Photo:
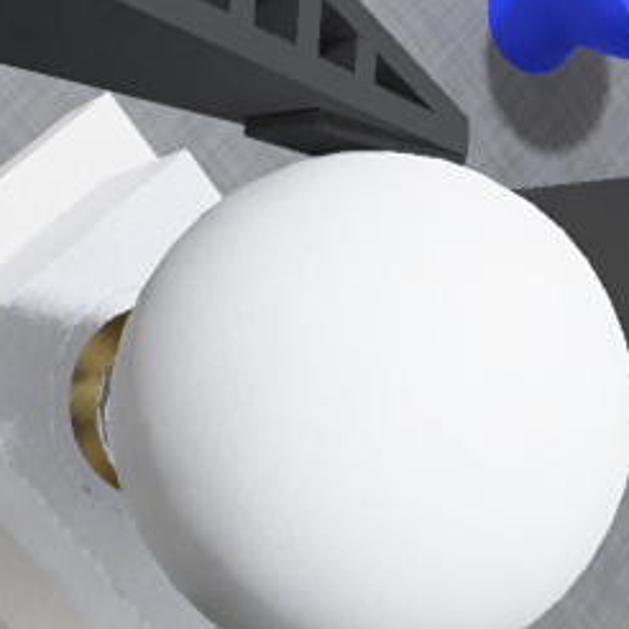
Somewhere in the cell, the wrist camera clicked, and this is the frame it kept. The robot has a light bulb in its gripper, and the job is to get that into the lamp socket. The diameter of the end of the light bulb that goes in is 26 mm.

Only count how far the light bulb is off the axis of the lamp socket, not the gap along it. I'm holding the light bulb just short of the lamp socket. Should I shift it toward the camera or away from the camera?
I should shift it toward the camera.
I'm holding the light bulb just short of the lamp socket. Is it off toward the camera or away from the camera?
It's off away from the camera.
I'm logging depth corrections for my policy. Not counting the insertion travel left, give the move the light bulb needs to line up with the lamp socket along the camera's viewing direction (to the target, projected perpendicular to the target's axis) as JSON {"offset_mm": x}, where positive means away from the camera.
{"offset_mm": -1}
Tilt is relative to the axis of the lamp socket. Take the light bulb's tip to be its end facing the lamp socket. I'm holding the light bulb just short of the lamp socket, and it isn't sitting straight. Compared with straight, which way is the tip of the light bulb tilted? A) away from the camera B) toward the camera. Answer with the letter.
A
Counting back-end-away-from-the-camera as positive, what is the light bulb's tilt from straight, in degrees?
-5 degrees
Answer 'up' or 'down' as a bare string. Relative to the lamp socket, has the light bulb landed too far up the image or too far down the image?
down
